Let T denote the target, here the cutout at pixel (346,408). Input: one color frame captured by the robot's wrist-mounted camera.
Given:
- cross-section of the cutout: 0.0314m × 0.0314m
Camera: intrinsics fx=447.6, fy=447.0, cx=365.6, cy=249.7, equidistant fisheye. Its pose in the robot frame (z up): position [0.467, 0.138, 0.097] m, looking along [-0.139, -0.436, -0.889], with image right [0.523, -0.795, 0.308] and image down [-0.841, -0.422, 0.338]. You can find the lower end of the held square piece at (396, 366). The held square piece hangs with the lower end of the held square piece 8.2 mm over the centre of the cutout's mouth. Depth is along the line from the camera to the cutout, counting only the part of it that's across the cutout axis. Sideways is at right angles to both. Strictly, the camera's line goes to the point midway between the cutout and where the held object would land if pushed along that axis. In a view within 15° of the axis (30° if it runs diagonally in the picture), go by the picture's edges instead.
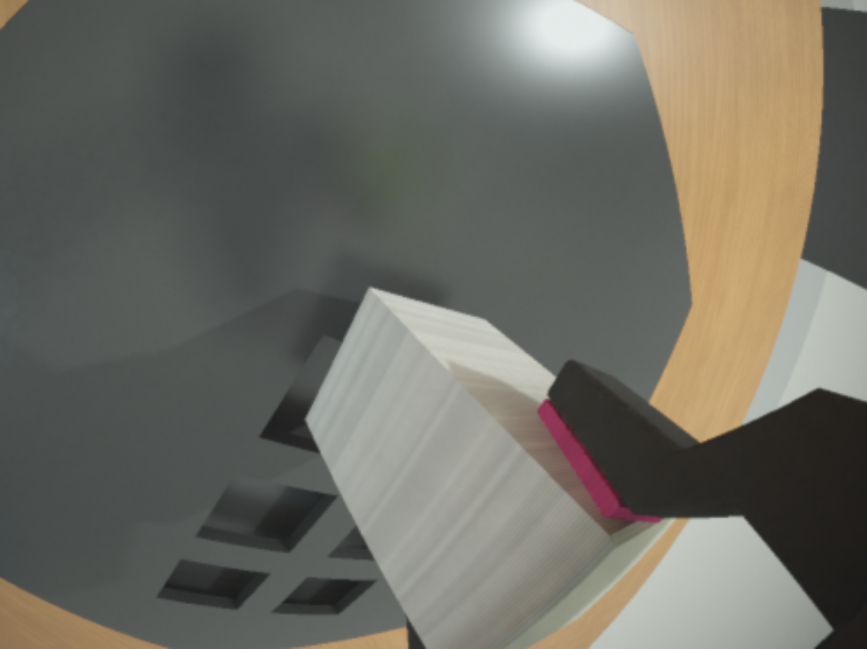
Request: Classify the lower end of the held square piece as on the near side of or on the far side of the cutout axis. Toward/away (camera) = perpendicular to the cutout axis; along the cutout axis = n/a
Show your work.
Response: Tip at (396, 366), cutout at (346, 408)
Gap along the axis ≈ 8.2 mm
Pushed straight in, it lands at (383, 346)
Its miss has a component of 37.9 px to the near side
Scale that way ≈ 3.26 px/mm
Offset = 37.9 / 3.26 = 11.6 mm
Answer: Near side

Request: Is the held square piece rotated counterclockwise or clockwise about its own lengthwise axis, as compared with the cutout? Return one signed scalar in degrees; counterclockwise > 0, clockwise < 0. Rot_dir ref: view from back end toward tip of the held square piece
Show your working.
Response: Across its tip, its midline runs from (368, 418) to (427, 307)
Matched to the cutout, that would run from (361, 417) to (433, 310)
So it's rolled about 7° counterclockwise
Answer: 7

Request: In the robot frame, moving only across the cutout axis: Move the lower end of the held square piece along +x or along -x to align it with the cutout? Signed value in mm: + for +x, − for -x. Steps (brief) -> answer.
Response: Move right ≈ -14.4 mm, along [0.82, -0.57, 0.00]
Move to the far side ≈ 11.6 mm, along [-0.57, -0.82, 0.00]
x: -14.4 × 0.82 + 11.6 × -0.57 = -18.4 mm
Answer: -18.4

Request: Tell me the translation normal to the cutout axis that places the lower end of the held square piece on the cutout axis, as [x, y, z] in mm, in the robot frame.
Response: [-18.4, -1.3, 0.0]

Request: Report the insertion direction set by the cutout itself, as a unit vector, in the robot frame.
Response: [0.00, 0.00, -1.00]

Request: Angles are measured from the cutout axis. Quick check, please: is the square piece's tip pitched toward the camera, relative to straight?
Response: Yes

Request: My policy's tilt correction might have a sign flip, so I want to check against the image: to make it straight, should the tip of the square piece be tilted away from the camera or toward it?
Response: The tip should be tilted away from the camera.

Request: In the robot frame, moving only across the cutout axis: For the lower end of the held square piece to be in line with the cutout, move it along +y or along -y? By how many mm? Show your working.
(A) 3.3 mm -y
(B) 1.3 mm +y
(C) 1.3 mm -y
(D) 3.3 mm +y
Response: Move right ≈ -14.4 mm, along [0.82, -0.57, 0.00]
Move to the far side ≈ 11.6 mm, along [-0.57, -0.82, 0.00]
y: -14.4 × -0.57 + 11.6 × -0.82 = -1.3 mm
Answer: C

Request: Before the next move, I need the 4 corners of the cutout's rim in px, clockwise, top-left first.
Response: (323, 334), (430, 376), (364, 463), (258, 437)

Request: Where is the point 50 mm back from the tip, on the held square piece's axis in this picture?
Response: (552, 551)

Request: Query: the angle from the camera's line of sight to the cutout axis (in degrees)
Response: 43°

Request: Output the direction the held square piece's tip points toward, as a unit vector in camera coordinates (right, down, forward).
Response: [-0.39, -0.36, 0.85]

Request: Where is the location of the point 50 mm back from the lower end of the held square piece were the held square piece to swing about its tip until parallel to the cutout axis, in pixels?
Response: (529, 559)
